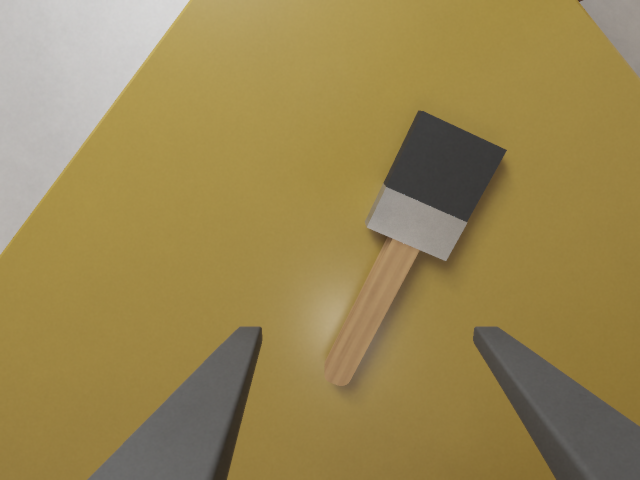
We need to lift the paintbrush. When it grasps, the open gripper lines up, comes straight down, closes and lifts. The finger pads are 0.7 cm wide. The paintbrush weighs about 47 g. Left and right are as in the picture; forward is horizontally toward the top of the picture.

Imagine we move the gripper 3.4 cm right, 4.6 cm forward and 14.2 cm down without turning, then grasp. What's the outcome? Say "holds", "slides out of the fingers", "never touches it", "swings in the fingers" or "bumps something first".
bumps something first

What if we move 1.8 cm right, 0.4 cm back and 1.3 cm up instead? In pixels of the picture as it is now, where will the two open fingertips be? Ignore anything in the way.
(318, 369) and (549, 370)

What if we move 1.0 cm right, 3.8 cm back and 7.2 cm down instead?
(305, 327) and (436, 327)

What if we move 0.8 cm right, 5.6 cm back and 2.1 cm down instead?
(295, 431) and (461, 431)

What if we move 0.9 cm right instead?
(292, 334) and (504, 334)

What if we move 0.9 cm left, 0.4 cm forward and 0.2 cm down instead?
(235, 319) and (445, 319)

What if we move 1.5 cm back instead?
(264, 375) and (468, 375)

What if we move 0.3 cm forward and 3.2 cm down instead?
(273, 283) and (446, 283)

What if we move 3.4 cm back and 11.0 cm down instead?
(291, 290) and (404, 289)
